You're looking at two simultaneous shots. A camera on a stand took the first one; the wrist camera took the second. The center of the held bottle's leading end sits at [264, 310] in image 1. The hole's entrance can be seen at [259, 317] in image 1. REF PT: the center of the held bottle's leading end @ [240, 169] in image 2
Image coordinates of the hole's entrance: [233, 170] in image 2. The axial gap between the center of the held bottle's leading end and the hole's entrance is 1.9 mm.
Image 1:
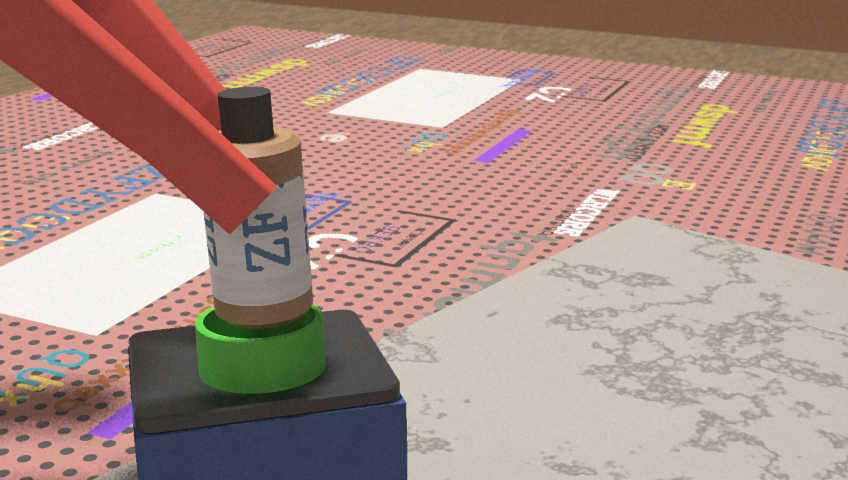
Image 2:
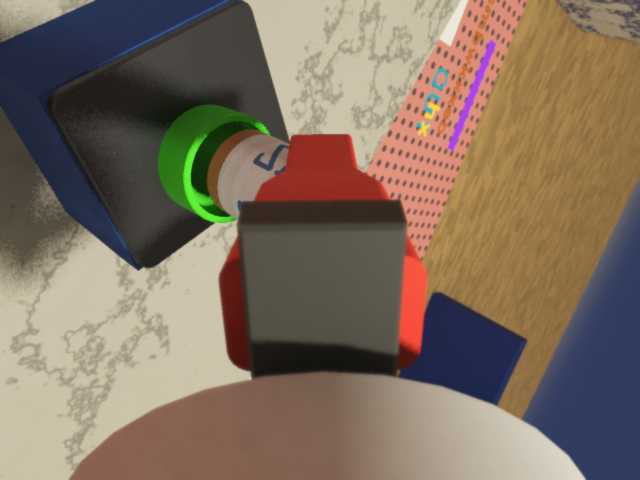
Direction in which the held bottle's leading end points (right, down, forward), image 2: [-0.68, -0.40, 0.61]
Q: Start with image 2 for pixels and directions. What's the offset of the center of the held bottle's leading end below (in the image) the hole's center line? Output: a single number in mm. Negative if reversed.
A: -1.0
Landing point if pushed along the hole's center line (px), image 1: [265, 317]
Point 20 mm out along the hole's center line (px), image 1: [255, 249]
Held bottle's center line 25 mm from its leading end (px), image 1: [256, 227]
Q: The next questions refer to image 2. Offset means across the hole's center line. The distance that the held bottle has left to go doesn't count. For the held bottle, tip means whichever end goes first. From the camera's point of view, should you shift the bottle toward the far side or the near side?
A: The near side
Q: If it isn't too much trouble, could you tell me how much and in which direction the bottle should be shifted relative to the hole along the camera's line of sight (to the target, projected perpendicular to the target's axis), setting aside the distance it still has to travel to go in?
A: 1.1 mm toward the camera
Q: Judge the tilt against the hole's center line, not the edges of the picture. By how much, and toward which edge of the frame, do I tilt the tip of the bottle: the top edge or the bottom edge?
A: 4° toward the bottom edge
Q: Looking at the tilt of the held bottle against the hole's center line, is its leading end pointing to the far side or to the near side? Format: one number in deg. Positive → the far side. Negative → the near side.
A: -1
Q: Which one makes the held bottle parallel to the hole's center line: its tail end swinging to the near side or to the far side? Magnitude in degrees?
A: 1° to the near side
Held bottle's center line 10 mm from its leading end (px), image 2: [260, 180]
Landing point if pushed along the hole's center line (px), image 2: [237, 168]
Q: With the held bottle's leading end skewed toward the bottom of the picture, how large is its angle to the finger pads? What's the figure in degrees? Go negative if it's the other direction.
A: -4
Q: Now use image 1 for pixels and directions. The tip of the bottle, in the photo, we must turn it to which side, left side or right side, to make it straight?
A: left
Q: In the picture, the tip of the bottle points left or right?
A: right
